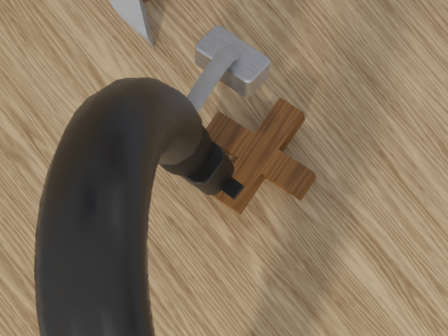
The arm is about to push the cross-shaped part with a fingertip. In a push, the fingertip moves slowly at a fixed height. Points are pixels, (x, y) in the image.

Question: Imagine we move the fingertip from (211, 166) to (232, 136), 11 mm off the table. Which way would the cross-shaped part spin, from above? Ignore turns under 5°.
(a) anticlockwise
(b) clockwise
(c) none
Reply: b
